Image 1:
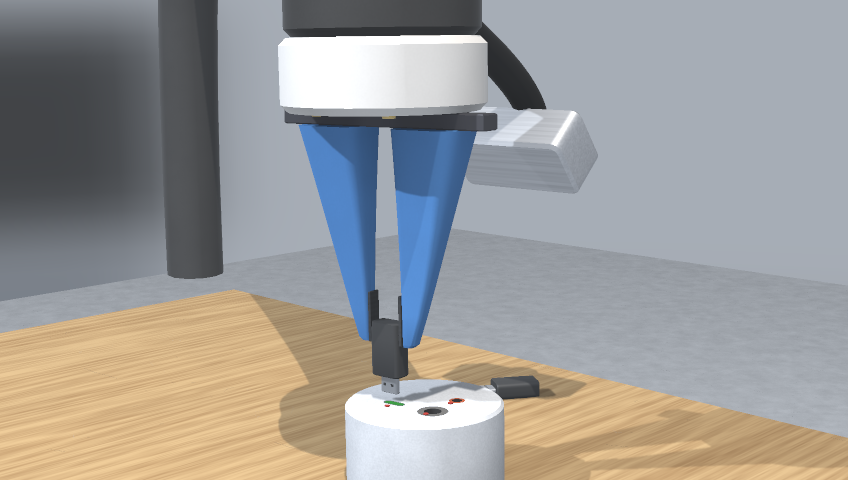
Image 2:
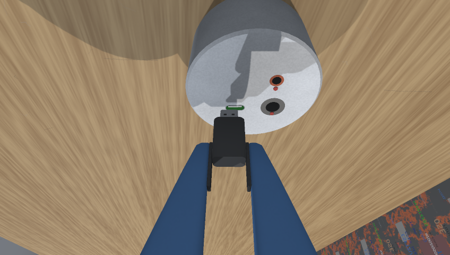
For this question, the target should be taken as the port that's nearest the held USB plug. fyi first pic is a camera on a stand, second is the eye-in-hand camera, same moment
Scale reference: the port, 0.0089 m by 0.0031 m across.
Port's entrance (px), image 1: [394, 403]
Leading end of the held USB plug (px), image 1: [390, 392]
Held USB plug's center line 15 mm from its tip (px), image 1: [389, 354]
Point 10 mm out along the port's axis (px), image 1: [393, 378]
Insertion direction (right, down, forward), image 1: [0.01, 0.99, 0.17]
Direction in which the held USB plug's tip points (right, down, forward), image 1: [0.01, 0.99, 0.17]
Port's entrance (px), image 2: [235, 107]
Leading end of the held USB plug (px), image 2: [229, 111]
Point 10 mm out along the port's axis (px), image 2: [235, 123]
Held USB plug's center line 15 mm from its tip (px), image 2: [229, 136]
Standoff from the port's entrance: 4 mm
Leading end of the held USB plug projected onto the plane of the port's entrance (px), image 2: [229, 105]
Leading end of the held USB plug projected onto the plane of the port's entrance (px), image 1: [390, 401]

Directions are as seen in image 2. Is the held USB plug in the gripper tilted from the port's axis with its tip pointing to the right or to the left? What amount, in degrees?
0°

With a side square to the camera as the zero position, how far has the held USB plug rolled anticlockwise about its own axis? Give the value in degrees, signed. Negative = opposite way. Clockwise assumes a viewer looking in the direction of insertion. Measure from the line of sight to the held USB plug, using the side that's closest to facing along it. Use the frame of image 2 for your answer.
0

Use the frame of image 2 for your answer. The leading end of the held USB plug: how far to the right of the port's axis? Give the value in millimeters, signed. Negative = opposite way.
-3

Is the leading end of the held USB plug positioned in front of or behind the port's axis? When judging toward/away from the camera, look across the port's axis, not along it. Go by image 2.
In front

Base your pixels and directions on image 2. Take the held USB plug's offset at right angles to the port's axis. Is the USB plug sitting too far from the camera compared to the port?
No

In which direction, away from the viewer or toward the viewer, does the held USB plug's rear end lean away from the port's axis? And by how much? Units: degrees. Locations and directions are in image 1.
0°

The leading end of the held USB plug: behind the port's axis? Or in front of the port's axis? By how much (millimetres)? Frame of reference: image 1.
Behind, 3 mm
